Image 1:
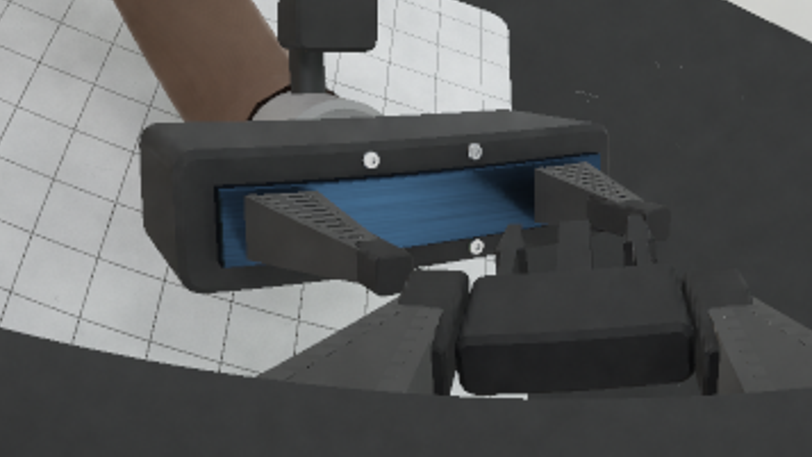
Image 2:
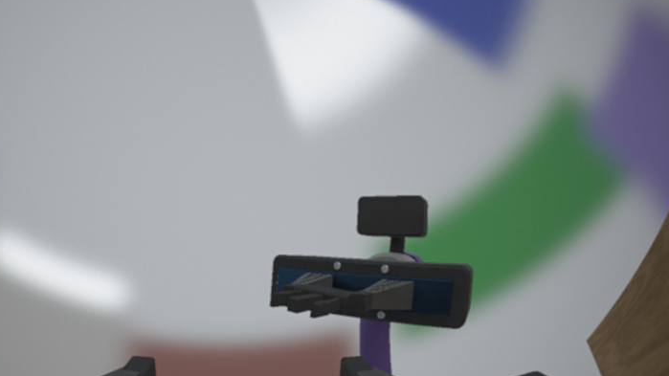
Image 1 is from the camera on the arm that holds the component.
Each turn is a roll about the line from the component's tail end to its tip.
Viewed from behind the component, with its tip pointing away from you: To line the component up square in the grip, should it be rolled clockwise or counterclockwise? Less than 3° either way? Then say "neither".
Clockwise
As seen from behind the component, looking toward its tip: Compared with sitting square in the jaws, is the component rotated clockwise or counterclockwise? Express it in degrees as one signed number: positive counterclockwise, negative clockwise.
+5
